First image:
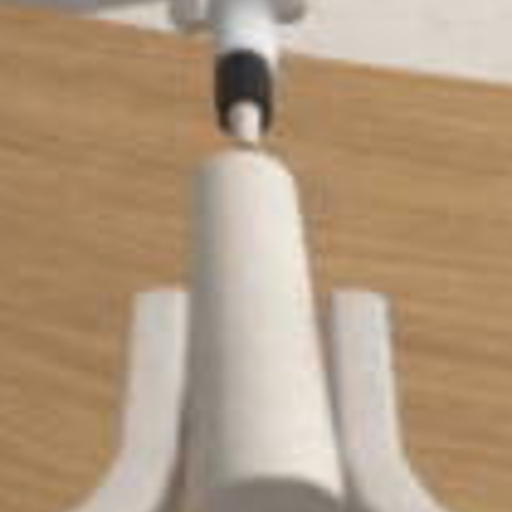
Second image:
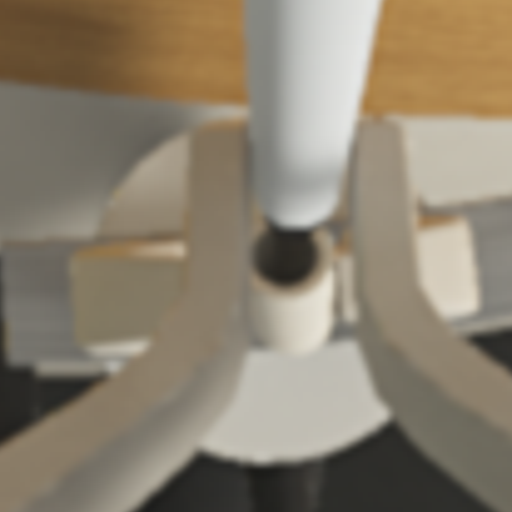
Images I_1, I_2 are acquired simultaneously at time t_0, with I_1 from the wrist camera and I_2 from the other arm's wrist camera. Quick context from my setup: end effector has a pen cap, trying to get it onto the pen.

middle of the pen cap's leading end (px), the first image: (239, 195)
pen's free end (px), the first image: (245, 148)
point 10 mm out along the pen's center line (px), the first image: (247, 201)
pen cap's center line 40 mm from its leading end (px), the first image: (264, 481)
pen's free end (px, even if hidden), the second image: (292, 222)
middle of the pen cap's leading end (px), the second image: (285, 255)
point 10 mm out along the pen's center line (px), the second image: (291, 241)
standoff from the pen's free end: 10.9 mm
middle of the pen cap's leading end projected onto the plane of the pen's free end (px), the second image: (286, 236)
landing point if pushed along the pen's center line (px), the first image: (237, 137)
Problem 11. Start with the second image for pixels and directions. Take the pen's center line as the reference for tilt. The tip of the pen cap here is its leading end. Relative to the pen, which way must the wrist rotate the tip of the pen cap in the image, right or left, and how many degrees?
Right, 2 degrees
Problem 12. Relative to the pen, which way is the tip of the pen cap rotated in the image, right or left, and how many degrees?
Left, 2 degrees
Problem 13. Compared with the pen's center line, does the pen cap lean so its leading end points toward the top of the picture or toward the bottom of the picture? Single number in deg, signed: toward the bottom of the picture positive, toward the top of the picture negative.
-2
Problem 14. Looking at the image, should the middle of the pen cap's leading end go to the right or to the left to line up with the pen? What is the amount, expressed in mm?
right, 0.7 mm
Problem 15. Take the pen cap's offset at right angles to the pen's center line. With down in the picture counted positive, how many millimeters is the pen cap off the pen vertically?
1.6 mm
